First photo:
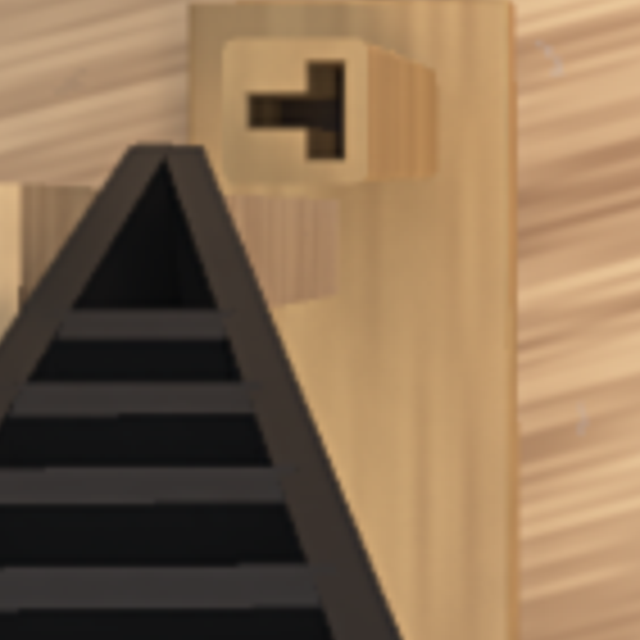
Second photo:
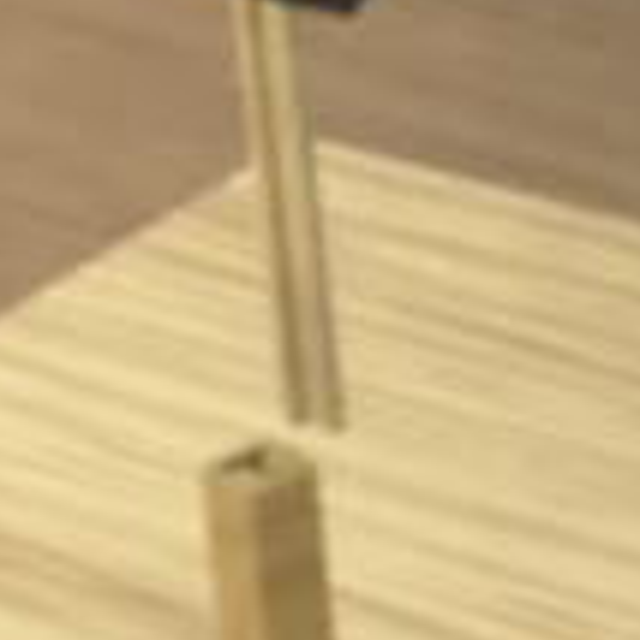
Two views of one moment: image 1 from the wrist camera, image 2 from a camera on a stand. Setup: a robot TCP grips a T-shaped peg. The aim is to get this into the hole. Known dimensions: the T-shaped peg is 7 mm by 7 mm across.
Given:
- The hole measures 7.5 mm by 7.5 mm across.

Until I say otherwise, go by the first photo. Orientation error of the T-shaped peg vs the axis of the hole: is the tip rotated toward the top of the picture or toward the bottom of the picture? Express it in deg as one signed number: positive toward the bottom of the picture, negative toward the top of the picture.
1

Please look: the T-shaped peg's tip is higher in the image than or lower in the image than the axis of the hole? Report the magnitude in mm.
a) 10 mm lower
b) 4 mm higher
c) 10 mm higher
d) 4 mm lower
a

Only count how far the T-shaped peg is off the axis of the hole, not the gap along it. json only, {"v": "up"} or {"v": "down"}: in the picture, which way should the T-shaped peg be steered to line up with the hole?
{"v": "up"}

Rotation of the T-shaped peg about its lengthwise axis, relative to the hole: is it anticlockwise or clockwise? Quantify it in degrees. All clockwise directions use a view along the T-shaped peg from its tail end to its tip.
0 degrees

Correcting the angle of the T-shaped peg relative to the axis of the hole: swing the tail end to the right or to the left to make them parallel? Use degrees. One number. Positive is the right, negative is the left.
1
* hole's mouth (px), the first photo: (295, 111)
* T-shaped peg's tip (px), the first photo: (291, 247)
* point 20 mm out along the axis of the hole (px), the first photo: (247, 104)
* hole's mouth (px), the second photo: (258, 464)
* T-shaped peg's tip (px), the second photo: (322, 422)
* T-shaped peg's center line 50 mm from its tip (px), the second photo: (280, 60)
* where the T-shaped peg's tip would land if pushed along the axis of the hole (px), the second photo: (323, 436)
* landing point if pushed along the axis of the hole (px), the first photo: (295, 246)
